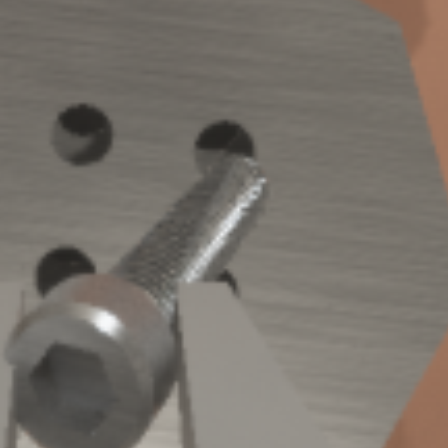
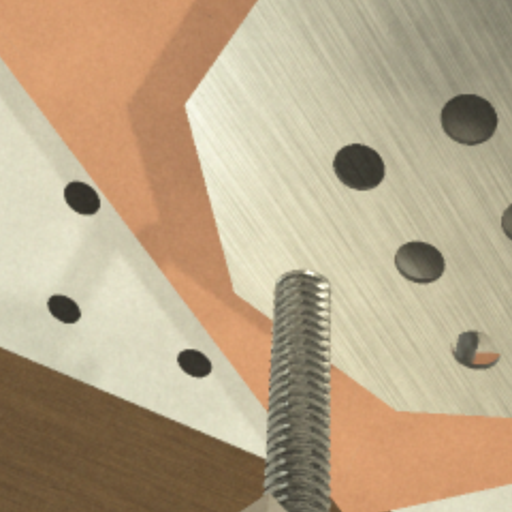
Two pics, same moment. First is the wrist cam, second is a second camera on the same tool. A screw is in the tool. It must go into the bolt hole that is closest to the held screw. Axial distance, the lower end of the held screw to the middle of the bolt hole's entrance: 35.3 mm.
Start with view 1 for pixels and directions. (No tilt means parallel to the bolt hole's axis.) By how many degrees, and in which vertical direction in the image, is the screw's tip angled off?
2° up
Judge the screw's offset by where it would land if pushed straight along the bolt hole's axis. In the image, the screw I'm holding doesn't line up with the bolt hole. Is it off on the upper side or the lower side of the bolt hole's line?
upper
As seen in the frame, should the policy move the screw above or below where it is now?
Below
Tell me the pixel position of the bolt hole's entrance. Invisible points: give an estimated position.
(224, 152)
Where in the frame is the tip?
(238, 188)
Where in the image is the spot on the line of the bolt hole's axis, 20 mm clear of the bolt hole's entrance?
(238, 183)
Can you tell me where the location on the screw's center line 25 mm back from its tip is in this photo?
(190, 245)
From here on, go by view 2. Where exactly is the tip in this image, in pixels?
(302, 285)
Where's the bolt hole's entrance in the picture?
(359, 167)
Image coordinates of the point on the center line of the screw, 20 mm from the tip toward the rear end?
(300, 387)
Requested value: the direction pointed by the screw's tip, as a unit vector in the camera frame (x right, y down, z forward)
[0.02, -0.73, 0.68]
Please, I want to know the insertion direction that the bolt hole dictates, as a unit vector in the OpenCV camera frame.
[0.27, -0.52, 0.81]
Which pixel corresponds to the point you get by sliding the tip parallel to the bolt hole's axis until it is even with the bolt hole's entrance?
(351, 182)
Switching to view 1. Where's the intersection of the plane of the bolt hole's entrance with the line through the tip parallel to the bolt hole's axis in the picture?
(214, 131)
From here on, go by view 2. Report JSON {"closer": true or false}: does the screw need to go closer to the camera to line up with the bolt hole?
{"closer": true}
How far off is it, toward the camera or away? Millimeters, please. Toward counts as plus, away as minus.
-4 mm
